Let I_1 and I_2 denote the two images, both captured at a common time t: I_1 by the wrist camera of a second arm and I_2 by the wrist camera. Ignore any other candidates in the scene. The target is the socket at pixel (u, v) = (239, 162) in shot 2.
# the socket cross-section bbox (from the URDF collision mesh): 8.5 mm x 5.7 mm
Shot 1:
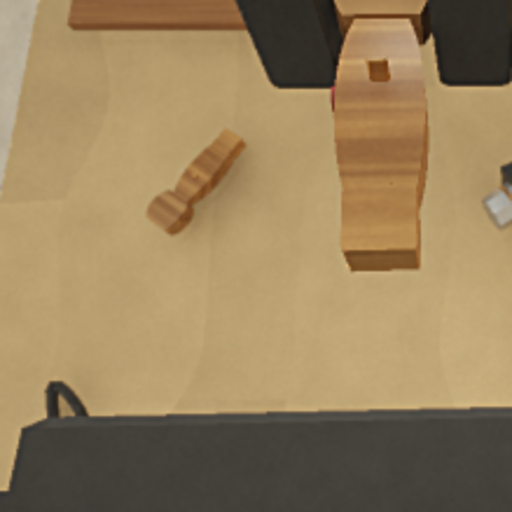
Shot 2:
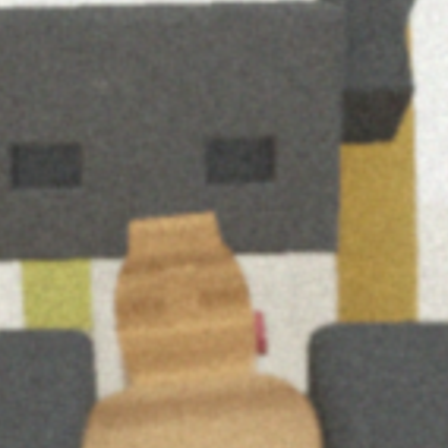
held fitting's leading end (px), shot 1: [382, 260]
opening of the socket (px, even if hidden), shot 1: [285, 453]
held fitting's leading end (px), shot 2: [174, 241]
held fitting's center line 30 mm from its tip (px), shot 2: [193, 396]
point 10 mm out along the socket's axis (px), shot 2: [246, 186]
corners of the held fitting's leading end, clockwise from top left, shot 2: [132, 221], [210, 213], [215, 261], [138, 270]
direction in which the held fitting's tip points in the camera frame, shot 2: [-0.06, -0.24, 0.97]
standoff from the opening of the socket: 22 mm
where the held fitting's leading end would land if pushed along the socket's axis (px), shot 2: [173, 180]
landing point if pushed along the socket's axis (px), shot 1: [372, 455]
